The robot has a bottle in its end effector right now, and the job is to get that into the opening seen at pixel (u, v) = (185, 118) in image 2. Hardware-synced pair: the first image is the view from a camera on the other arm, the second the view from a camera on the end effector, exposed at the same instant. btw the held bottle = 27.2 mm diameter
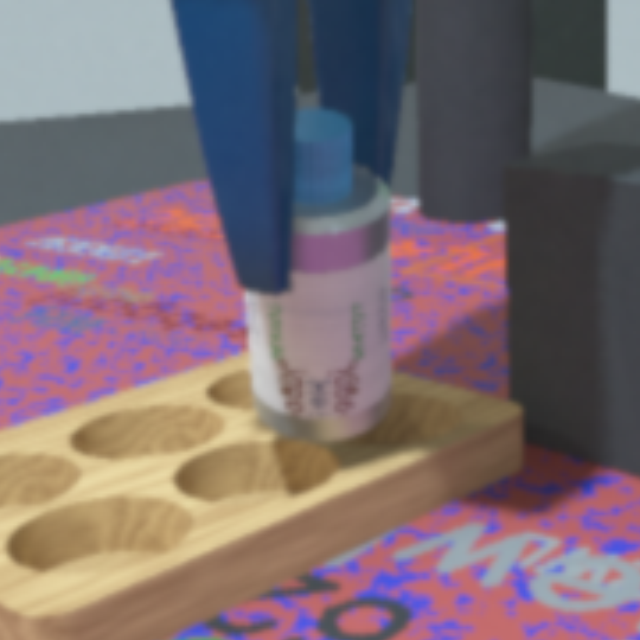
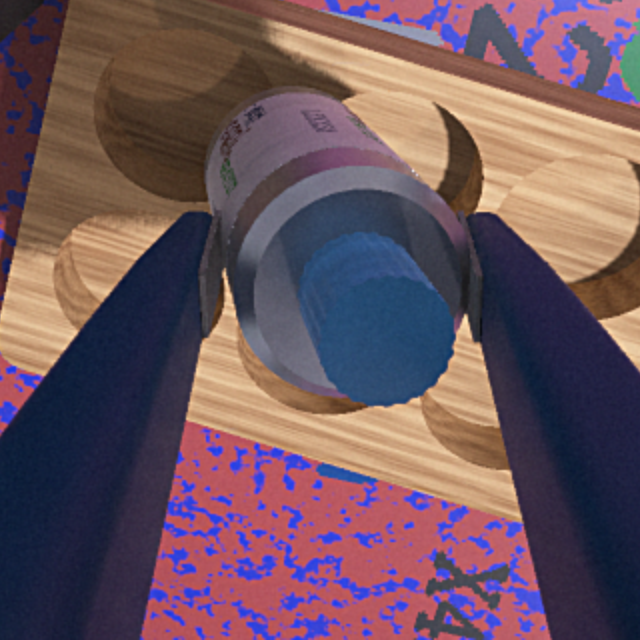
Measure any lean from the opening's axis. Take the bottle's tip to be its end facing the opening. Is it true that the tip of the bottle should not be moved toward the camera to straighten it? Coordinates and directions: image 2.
No
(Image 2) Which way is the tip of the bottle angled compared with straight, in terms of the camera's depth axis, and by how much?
Away from the camera, 14°
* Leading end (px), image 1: (323, 407)
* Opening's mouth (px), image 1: (386, 418)
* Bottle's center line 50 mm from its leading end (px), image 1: (314, 182)
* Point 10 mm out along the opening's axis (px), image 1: (383, 374)
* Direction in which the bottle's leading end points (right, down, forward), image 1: [-0.05, 0.80, 0.60]
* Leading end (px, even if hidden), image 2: (287, 166)
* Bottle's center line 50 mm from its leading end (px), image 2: (360, 294)
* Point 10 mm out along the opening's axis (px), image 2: (175, 143)
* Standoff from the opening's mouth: 8.3 mm
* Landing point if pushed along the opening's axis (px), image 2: (290, 144)
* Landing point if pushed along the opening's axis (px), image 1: (326, 445)
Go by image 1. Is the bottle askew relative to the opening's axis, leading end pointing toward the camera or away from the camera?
Away
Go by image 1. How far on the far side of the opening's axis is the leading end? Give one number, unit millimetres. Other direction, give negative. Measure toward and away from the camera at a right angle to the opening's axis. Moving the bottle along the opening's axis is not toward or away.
-13.1
